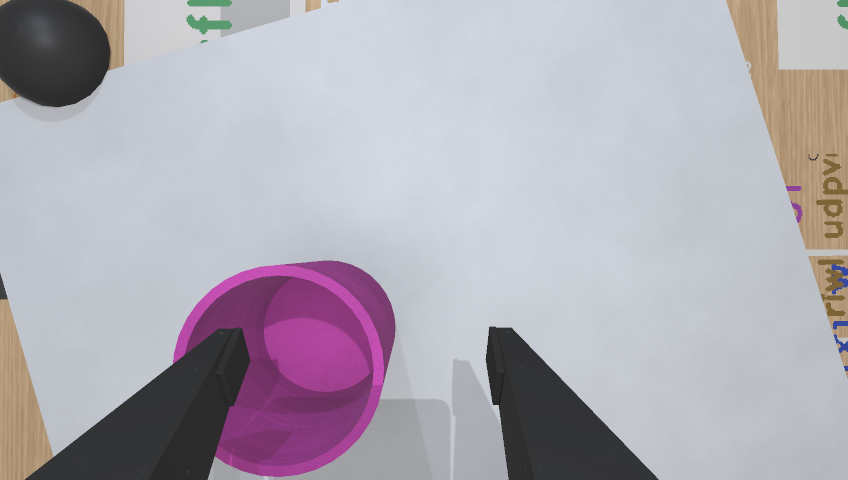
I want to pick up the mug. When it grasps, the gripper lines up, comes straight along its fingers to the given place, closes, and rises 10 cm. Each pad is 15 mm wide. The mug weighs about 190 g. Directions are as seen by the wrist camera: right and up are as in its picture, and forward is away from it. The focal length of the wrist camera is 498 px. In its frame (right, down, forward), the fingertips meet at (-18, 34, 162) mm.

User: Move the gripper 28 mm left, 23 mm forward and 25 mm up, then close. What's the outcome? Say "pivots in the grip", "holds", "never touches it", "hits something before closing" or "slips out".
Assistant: holds
